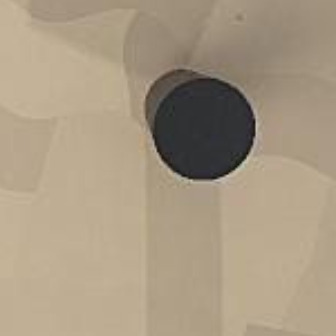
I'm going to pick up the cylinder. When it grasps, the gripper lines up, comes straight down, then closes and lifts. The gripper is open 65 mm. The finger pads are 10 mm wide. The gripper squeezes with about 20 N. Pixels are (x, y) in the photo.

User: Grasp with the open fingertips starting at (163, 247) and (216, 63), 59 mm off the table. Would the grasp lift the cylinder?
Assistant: Yes.
